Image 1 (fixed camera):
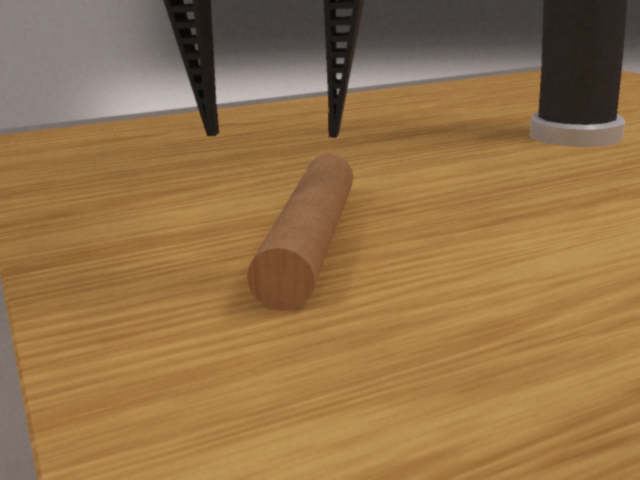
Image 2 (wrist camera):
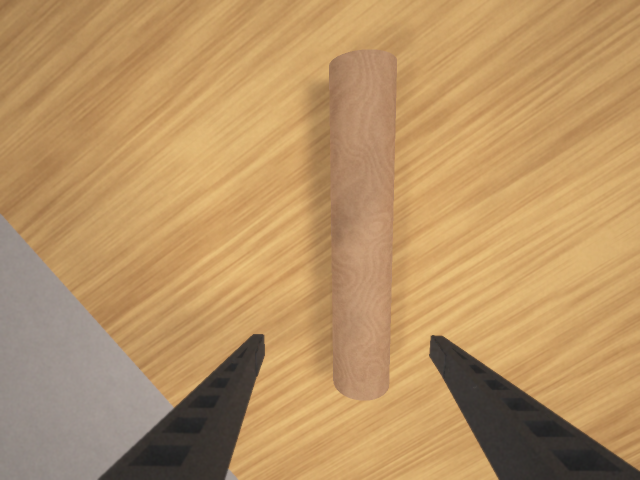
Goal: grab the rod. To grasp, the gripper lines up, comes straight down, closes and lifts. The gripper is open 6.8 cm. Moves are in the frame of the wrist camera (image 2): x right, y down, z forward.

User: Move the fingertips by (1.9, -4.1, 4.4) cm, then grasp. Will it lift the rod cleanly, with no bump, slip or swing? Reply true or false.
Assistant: false

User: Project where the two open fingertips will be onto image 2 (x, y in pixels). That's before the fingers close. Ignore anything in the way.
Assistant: (312, 244) and (433, 244)

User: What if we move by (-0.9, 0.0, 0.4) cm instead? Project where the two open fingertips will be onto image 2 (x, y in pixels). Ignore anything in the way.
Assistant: (246, 341) and (405, 342)

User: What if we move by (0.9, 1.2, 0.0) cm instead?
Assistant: (286, 372) and (451, 373)

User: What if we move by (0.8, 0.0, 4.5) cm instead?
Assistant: (294, 316) and (414, 316)

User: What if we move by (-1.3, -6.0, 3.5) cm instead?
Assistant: (252, 209) and (379, 209)
